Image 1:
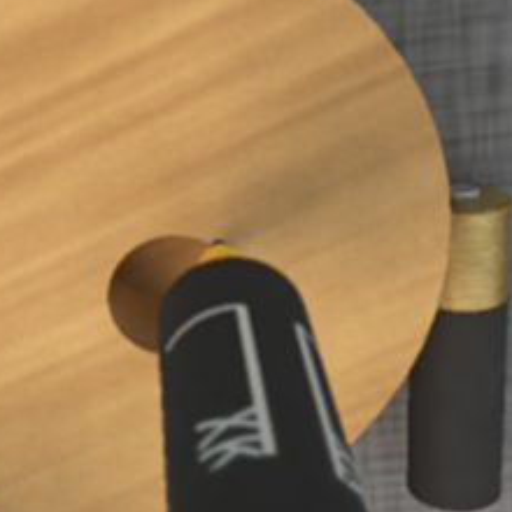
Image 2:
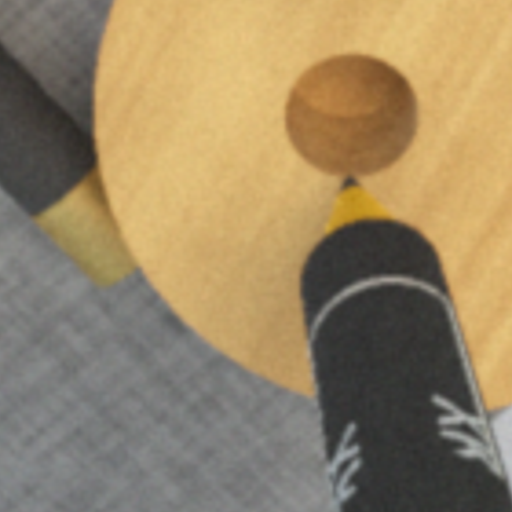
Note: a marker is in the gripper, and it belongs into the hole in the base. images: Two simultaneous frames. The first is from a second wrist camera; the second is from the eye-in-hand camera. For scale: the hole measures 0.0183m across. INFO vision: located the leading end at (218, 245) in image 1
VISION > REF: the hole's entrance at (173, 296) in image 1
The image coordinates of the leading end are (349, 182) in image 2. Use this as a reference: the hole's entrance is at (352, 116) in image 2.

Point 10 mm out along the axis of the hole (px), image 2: (353, 146)
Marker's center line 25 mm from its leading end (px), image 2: (368, 267)
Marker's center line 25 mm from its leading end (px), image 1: (229, 313)

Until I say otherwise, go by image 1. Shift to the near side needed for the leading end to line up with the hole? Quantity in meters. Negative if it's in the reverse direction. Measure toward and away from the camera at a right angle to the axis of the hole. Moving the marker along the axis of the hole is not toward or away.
-0.0058

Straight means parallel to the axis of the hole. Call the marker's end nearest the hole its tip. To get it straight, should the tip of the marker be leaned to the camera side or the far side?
Lean it 3° to the camera side.

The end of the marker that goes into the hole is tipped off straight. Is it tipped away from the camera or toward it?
away
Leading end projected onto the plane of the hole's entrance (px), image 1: (217, 244)
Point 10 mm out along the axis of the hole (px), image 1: (179, 326)
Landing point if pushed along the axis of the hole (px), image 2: (349, 181)

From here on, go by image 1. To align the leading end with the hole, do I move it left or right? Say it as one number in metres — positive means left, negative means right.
0.0077

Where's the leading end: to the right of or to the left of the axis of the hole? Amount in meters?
0.0077 m right

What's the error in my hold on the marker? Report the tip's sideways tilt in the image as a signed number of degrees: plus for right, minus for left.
3°

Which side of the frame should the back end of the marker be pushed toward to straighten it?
Right
